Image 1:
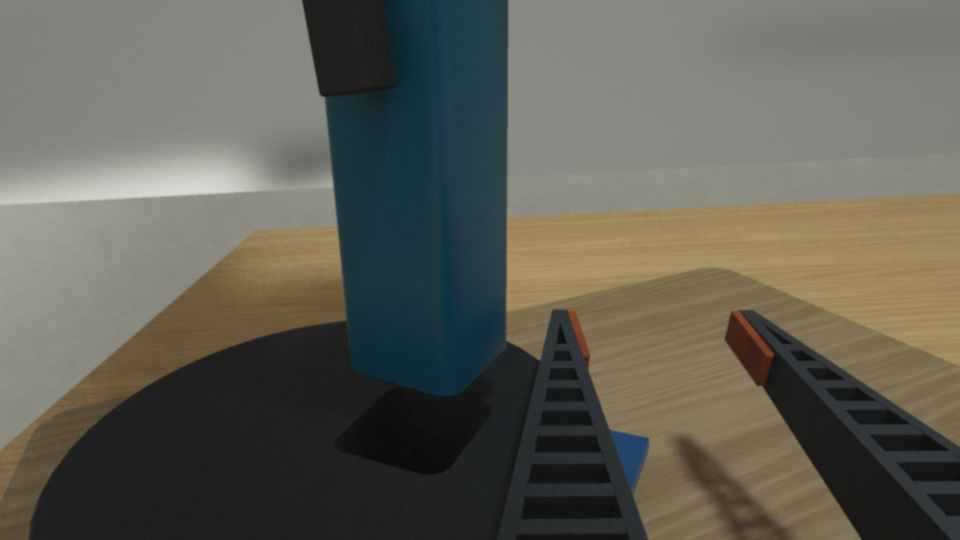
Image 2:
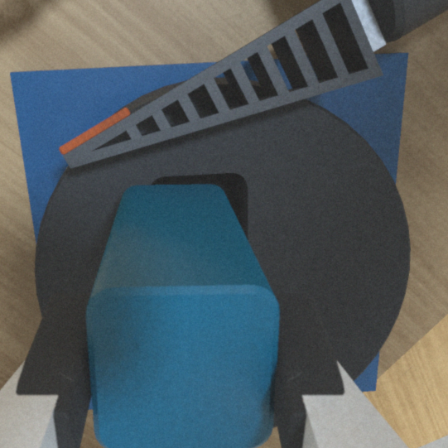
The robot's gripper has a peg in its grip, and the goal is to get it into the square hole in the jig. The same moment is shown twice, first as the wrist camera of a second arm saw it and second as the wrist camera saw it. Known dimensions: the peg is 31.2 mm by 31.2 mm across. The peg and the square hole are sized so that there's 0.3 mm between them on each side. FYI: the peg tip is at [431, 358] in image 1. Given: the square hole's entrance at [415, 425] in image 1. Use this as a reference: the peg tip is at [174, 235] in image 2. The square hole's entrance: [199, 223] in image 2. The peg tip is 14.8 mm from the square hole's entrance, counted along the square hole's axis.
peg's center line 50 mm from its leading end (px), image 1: [422, 162]
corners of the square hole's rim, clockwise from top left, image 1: [325, 447], [396, 383], [498, 404], [441, 479]
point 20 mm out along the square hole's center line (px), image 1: [408, 355]
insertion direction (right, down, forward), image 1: [0.06, 0.93, 0.36]
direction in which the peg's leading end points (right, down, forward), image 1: [0.01, 0.93, 0.37]
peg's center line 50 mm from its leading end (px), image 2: [178, 292]
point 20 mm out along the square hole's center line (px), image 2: [204, 242]
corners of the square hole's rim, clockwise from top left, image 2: [147, 177], [247, 172], [248, 265], [154, 271]
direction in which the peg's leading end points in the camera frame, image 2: [-0.04, -0.36, 0.93]
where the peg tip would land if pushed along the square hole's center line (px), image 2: [173, 221]
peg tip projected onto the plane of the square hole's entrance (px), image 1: [435, 407]

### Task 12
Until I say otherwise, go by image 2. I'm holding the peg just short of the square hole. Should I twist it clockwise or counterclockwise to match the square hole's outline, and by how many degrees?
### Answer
Counterclockwise, 2 degrees.

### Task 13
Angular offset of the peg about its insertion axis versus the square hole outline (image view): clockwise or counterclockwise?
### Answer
clockwise

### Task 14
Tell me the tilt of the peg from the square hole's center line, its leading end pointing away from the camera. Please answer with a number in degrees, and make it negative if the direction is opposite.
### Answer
3

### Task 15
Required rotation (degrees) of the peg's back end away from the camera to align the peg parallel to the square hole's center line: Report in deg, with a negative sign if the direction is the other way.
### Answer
3

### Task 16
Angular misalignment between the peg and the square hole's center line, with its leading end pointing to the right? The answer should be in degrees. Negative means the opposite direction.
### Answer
0

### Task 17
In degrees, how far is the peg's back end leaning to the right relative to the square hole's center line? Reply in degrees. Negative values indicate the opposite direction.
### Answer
0

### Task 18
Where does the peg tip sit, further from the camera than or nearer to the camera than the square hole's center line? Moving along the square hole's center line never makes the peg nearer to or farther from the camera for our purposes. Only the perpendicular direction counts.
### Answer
nearer

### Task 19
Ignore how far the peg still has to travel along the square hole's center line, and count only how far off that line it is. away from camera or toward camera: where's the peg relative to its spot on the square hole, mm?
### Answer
toward camera, 2.0 mm

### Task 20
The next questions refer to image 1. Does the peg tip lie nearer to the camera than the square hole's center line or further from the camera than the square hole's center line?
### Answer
further

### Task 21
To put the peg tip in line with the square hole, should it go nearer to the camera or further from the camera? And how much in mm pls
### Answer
nearer, 6.8 mm
